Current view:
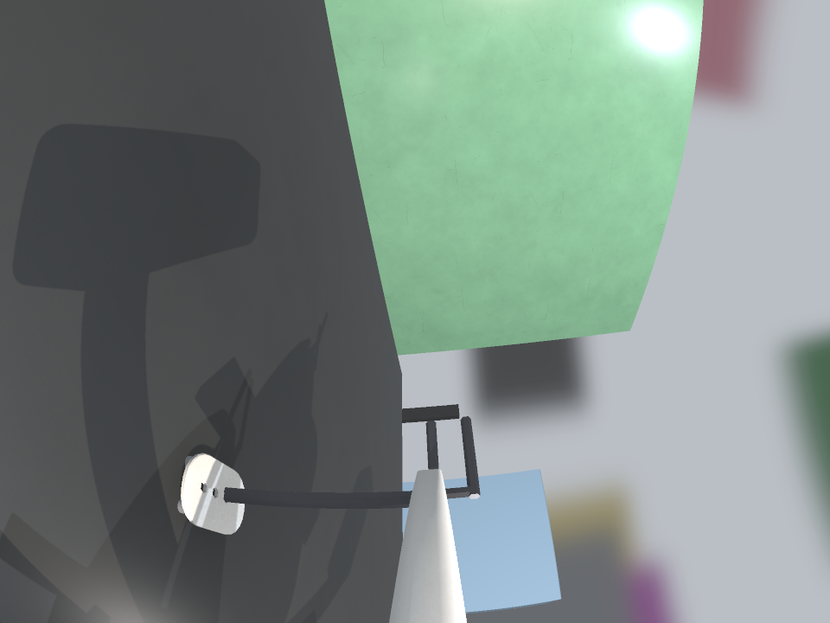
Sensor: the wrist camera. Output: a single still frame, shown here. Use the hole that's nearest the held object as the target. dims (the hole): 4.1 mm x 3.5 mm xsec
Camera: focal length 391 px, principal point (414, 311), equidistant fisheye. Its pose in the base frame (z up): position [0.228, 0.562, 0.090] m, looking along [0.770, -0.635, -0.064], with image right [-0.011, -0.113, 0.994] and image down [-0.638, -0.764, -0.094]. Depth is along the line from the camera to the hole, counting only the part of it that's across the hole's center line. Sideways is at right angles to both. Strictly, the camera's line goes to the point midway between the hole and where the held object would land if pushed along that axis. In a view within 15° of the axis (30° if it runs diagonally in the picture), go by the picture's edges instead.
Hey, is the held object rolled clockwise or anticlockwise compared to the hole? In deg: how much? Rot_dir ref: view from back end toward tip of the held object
Can't tell exactly from this view: probably between 50° clockwise and 10° clockwise. A closer look or another angle would help.

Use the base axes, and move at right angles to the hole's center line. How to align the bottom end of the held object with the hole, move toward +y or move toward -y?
+y

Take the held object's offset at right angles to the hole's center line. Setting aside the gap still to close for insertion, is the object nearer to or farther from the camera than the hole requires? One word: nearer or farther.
farther

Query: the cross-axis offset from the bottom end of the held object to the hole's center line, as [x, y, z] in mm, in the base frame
[-0.1, 2.3, 0.0]

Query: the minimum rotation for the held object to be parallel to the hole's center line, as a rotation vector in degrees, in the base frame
[0, 0, 0]

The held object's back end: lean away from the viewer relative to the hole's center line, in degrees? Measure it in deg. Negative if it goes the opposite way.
0

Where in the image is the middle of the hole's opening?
(204, 487)

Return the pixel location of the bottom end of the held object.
(226, 491)

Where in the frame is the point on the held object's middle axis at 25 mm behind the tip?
(290, 496)

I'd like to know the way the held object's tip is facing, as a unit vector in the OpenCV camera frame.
[-0.99, 0.09, 0.06]

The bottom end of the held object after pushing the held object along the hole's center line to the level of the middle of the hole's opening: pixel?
(207, 489)
